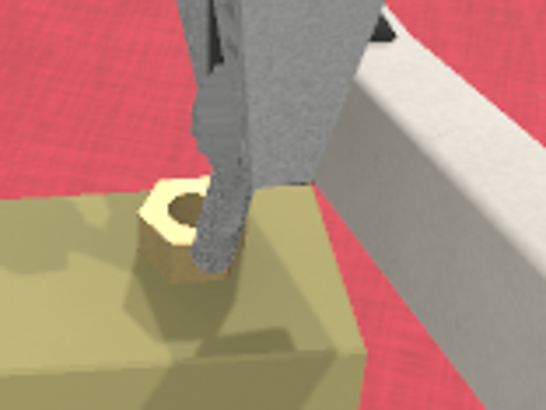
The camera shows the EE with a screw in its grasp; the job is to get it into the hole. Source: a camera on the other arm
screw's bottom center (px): (211, 254)
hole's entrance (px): (193, 209)
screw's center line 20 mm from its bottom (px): (236, 169)
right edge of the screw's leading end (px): (232, 257)
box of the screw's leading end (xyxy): [190, 235, 231, 273]
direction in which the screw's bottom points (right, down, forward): [-0.02, 0.56, 0.83]

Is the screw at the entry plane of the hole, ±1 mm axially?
yes
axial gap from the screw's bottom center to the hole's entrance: 0.9 mm
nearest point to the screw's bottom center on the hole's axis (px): (193, 204)
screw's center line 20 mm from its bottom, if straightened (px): (219, 119)

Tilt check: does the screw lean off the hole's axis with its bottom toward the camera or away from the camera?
away

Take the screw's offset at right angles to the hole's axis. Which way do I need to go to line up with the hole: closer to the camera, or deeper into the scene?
Deeper into the scene.

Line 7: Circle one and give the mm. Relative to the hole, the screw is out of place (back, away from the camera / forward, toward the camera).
Forward, toward the camera, 8.6 mm

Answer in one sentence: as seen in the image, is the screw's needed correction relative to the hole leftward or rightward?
Its needed correction is leftward.

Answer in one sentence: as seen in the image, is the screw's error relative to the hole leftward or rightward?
Its error is rightward.

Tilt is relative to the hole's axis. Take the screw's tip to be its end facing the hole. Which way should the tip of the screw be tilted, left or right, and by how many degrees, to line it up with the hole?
Right, 5.8 degrees
